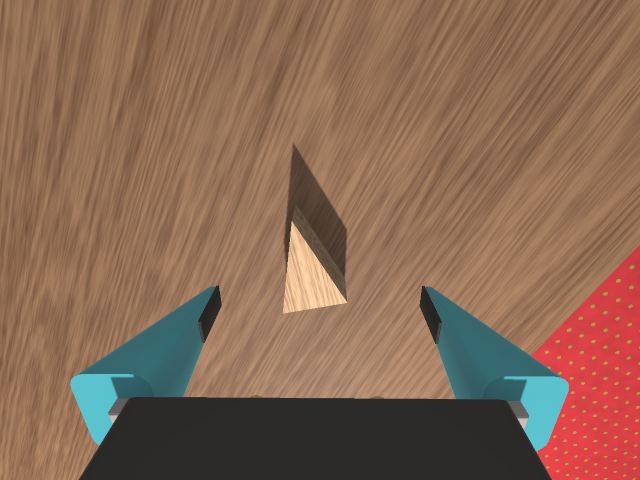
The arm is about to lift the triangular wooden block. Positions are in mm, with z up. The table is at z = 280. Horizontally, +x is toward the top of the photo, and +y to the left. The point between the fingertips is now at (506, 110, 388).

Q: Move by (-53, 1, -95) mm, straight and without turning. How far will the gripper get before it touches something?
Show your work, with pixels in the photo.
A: Path of the gripper's tip: (320, 295) to (320, 284)
Height above the table: 108 mm to 13 mm
Nothing is in the way.
Answer: All the way

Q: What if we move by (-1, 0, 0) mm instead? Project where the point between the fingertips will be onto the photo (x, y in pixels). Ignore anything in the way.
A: (320, 297)

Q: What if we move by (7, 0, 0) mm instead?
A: (319, 283)

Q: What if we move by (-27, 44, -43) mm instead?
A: (251, 293)

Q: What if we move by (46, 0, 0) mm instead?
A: (320, 203)

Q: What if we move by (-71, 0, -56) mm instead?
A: (321, 335)

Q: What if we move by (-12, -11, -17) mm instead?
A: (340, 296)

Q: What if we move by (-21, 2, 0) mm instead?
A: (315, 330)
